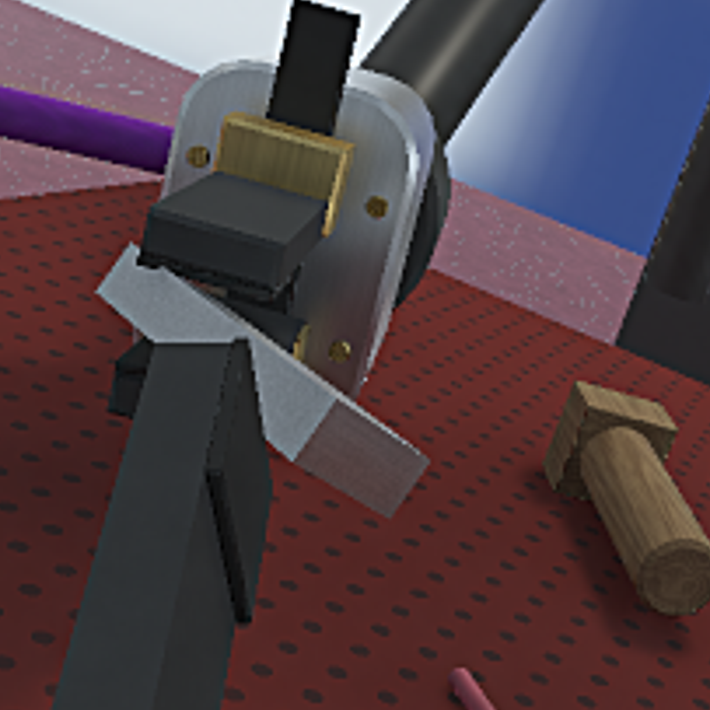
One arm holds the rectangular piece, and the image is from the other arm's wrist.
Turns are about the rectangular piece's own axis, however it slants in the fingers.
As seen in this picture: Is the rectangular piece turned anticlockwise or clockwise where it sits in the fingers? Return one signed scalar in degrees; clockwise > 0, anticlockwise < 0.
+25.6
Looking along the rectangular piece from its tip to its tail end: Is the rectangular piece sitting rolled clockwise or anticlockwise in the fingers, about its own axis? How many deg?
clockwise, 25.6°
